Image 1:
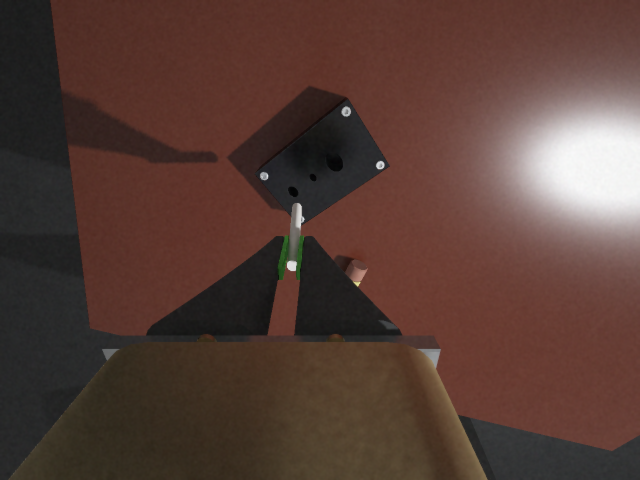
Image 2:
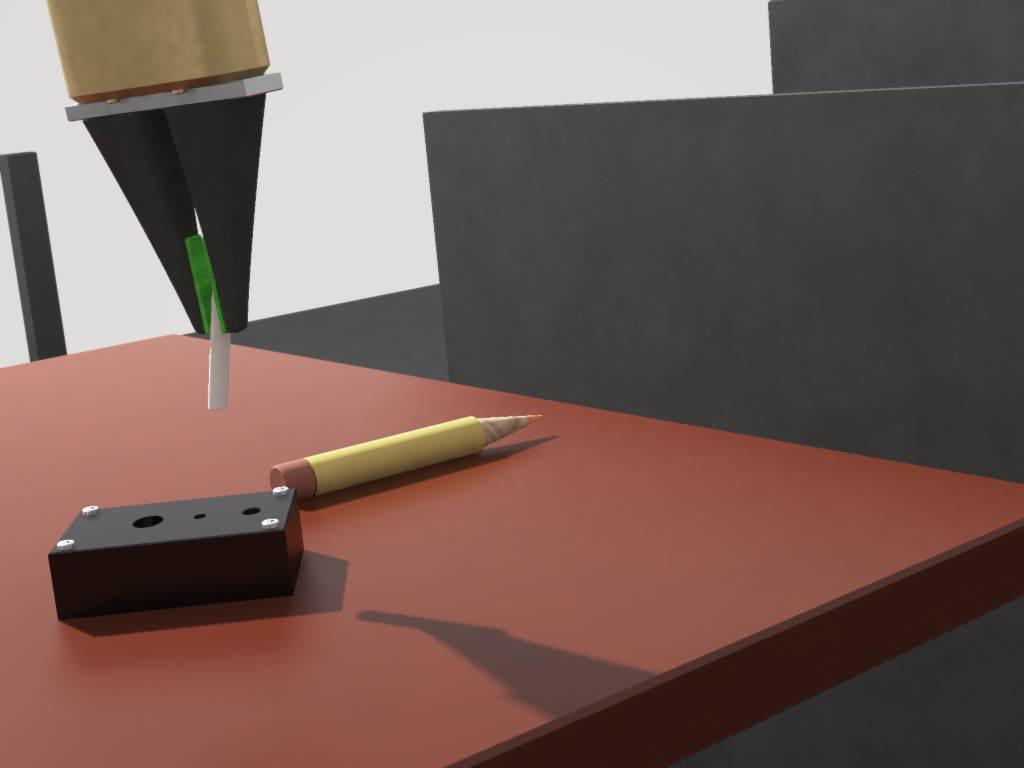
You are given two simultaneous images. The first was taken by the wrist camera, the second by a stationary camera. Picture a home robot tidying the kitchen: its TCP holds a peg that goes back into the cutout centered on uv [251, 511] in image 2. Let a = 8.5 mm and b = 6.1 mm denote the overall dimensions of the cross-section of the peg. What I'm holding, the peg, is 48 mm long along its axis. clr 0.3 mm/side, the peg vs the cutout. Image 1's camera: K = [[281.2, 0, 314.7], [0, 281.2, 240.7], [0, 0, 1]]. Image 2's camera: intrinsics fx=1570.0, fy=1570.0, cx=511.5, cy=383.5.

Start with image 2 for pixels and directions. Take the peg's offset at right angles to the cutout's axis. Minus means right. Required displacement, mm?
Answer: -7 mm
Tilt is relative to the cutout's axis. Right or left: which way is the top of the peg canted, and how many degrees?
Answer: Right, 9 degrees
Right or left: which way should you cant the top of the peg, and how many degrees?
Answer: Left, 9 degrees
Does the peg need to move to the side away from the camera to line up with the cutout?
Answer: No
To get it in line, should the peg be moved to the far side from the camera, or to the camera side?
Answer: To the camera side, 2 mm.
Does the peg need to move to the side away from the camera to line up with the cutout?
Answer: No
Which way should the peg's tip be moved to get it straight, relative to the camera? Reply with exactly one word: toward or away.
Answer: away
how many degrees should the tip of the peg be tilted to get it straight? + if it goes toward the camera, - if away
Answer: -13°
